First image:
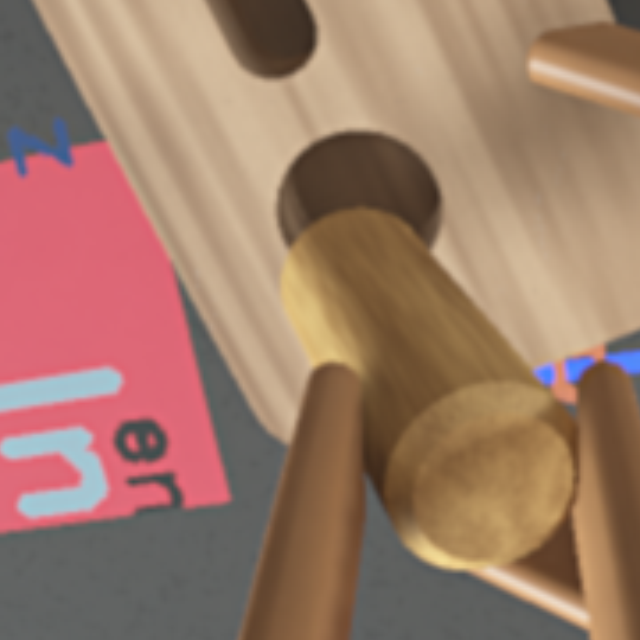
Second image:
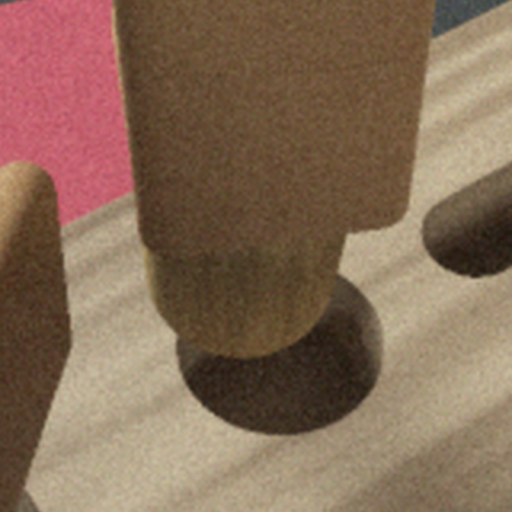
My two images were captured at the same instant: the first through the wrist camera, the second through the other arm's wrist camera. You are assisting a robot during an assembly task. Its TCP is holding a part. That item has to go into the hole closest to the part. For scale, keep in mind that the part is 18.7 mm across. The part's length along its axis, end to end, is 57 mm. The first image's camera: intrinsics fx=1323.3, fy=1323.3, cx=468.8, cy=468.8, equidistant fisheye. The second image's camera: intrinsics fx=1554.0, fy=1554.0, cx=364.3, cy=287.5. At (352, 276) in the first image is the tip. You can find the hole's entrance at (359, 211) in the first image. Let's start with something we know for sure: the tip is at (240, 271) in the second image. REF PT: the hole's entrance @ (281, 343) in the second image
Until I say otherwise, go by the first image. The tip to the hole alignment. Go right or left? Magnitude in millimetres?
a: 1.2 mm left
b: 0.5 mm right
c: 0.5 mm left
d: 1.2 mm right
a

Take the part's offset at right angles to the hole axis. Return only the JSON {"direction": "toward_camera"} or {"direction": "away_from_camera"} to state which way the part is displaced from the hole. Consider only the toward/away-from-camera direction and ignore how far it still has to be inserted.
{"direction": "away_from_camera"}

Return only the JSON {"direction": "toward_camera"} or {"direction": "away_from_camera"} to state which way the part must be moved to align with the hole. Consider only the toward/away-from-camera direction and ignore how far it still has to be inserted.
{"direction": "toward_camera"}

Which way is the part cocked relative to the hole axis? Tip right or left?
Left

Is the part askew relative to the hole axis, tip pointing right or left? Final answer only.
Left

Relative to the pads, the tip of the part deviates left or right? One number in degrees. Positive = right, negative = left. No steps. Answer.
-17
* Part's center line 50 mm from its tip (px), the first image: (472, 455)
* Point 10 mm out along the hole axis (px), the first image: (353, 232)
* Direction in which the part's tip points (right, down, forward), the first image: [-0.30, -0.45, 0.84]
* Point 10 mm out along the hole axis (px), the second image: (282, 291)
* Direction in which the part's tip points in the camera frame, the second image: [-0.09, 0.29, 0.95]
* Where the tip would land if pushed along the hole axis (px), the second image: (242, 350)
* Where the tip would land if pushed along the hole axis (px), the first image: (360, 240)

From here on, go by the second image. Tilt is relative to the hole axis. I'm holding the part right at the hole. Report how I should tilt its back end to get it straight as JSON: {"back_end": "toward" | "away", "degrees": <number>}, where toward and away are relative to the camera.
{"back_end": "away", "degrees": 17}
